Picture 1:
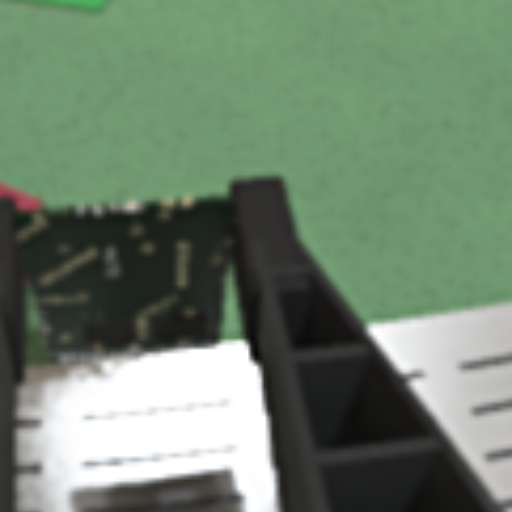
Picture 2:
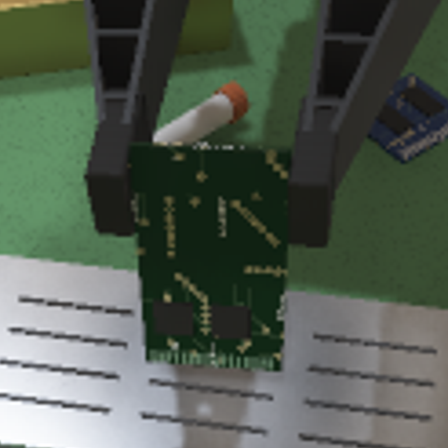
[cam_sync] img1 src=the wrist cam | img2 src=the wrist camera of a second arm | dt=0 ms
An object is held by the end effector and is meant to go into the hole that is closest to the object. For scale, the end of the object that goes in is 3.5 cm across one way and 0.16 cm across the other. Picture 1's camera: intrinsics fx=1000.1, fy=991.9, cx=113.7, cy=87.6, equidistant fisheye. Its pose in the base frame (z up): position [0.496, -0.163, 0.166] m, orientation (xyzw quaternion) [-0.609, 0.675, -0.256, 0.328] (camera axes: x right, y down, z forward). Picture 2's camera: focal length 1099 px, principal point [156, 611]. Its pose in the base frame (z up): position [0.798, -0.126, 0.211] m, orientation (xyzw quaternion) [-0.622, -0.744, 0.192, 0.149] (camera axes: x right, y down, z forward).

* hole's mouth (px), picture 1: [157, 410]
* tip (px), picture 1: [135, 354]
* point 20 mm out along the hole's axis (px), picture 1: [147, 364]
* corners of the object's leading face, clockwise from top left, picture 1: [50, 357], [219, 344], [220, 351], [50, 363]
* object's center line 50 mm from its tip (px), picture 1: [125, 233]
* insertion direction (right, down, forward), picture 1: [0.13, 0.75, 0.65]
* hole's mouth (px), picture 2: [203, 423]
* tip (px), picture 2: [213, 365]
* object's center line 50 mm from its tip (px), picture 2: [209, 183]
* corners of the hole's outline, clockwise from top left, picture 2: [141, 412], [267, 429], [266, 434], [139, 417]
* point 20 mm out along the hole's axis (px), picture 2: [205, 375]
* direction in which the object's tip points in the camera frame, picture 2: [0.06, 0.62, 0.78]
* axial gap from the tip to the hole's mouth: 24 mm
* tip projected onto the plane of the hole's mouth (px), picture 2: [211, 424]
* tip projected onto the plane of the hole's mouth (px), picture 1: [147, 412]
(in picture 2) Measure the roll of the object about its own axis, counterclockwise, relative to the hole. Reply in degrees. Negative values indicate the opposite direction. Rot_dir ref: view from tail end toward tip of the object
0
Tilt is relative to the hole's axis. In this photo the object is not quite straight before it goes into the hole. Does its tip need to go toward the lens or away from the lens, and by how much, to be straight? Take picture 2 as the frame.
Away from the lens, 10°
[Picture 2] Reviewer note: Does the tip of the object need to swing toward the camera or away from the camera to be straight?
The tip needs to swing 10° away from the camera.
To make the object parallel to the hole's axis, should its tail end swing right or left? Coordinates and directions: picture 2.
right
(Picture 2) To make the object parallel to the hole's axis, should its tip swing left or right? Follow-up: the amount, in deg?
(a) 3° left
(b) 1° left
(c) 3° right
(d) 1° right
a
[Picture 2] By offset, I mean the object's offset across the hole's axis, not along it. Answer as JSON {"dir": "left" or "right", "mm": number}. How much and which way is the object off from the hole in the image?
{"dir": "right", "mm": 2}
